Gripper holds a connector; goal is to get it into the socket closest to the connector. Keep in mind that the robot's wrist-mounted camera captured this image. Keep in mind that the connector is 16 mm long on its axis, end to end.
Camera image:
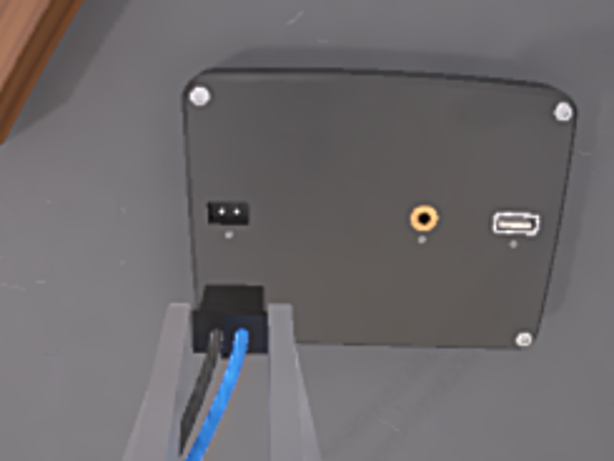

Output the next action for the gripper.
Tilt the connector's rear end 8° farther from the camera, pivoting on its leading end. Move the connector 7.1 mm left and 6.1 mm farther from the camera. Then push it straight in.
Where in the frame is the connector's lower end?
(234, 300)
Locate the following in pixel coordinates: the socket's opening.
(228, 213)
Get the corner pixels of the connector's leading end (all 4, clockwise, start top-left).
(204, 283), (264, 284), (263, 317), (204, 316)
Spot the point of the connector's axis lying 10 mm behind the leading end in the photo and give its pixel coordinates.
(231, 320)
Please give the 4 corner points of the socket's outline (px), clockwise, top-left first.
(207, 201), (248, 201), (249, 225), (208, 224)
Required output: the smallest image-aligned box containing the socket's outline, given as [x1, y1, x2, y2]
[207, 201, 249, 225]
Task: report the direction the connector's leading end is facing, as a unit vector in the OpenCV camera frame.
[0.02, -0.40, 0.92]
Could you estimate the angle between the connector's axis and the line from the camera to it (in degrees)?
21
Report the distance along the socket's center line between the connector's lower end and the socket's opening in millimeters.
58.4 mm
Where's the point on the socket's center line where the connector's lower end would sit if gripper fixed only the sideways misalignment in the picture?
(191, 316)
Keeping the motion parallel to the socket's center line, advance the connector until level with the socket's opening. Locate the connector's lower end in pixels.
(258, 201)
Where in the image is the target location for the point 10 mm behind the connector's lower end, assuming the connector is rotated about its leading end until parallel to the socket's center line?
(227, 326)
